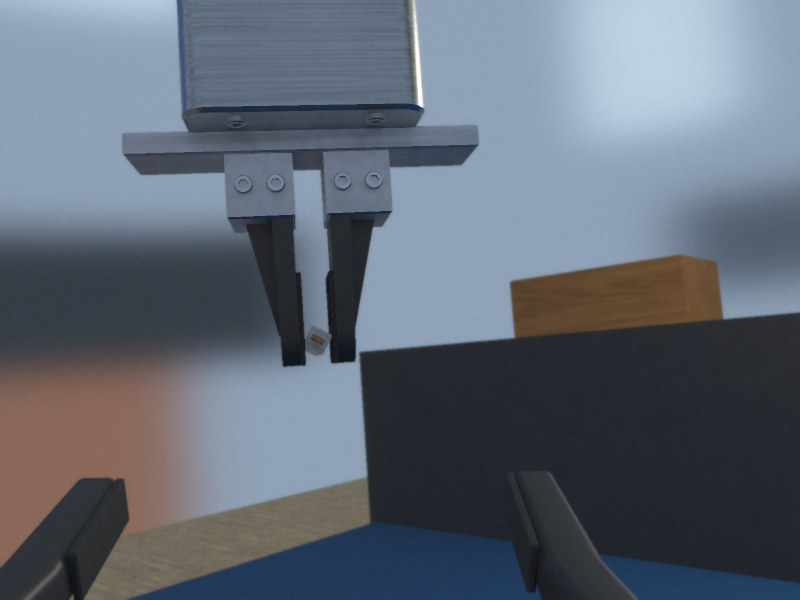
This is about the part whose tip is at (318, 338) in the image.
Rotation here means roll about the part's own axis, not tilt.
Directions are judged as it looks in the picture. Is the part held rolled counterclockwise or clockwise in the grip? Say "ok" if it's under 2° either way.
Clockwise
